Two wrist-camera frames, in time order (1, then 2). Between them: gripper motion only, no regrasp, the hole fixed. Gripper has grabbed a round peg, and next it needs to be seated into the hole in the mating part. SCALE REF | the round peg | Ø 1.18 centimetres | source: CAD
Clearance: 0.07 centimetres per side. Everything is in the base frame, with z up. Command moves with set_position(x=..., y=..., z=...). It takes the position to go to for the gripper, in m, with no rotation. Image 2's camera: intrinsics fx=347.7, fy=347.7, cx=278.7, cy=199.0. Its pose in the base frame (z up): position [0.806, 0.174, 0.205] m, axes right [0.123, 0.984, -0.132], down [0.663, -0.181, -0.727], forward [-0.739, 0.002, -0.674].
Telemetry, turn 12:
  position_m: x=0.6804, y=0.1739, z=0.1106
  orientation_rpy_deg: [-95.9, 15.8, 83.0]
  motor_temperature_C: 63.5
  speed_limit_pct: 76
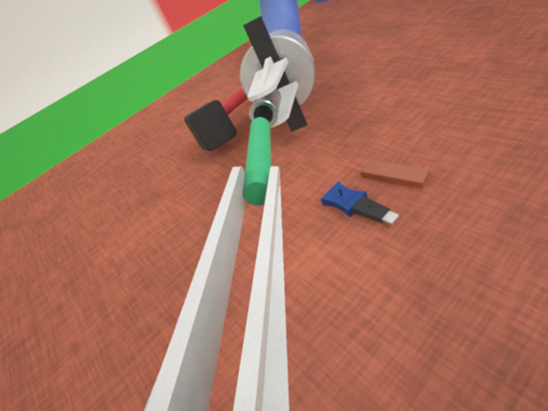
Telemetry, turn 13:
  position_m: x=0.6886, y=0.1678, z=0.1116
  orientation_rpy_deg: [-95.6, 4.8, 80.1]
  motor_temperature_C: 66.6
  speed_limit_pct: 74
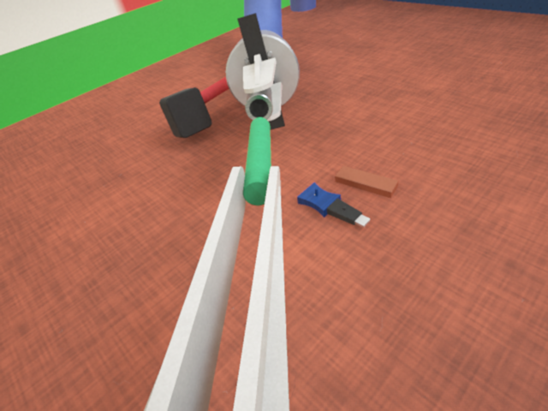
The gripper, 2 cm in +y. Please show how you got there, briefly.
Now at x=0.6886, y=0.1678, z=0.1116
Move by x=0.0000, y=0.0200, z=0.0000
x: 0.6886 + 0.0000 = 0.6886
y: 0.1678 + 0.0200 = 0.1878
z: 0.1116 + 0.0000 = 0.1116
Answer: set_position(x=0.6886, y=0.1878, z=0.1116)
